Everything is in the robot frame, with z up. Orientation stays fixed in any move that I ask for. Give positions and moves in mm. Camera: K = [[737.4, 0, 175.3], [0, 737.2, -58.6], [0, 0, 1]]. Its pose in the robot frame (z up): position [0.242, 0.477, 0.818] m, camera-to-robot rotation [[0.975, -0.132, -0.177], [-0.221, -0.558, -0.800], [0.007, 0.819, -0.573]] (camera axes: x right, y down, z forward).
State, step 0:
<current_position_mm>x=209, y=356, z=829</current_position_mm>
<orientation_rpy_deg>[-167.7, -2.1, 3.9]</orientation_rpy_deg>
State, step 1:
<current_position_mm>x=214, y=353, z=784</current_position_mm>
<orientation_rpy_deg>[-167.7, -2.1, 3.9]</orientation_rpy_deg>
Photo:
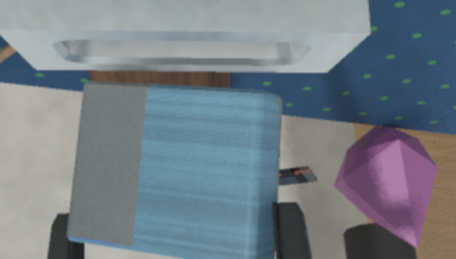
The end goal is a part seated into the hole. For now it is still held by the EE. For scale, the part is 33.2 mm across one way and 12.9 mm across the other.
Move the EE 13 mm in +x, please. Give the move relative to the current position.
x=13, y=0, z=0

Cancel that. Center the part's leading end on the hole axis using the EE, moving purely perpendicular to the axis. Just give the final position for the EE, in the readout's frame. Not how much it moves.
x=216, y=363, z=787
